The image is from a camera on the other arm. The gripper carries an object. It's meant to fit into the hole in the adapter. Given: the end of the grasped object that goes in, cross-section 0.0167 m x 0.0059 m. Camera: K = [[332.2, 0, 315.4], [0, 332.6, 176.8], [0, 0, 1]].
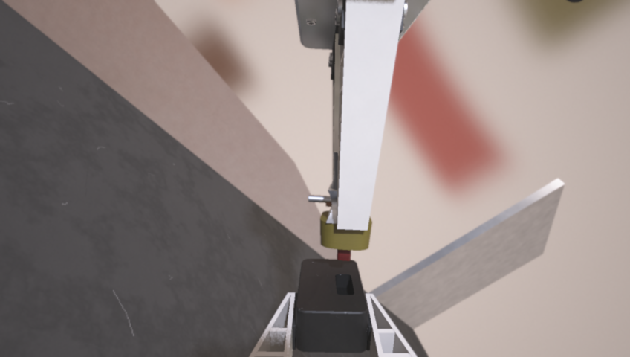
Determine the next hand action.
Tilt the object's back end 5° to the near side, pivoting on its tip. Turn it 4° counterclockwise, as seen from its back end. Shift the object 0.6 mm right and 12.6 mm to the near side. Then push it straight in.
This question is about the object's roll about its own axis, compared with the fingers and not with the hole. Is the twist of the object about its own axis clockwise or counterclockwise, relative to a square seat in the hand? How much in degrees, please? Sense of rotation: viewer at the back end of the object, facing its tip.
5° clockwise
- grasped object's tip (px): (343, 254)
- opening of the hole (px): (344, 284)
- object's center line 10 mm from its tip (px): (345, 233)
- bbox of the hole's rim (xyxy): [334, 274, 354, 295]
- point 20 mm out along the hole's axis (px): (345, 238)
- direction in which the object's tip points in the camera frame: [-0.05, 1.00, 0.08]
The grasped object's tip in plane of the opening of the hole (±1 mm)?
no
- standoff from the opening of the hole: 7.6 mm
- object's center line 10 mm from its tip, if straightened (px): (344, 233)
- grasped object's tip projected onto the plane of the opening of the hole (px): (343, 270)
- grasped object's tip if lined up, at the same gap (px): (344, 266)
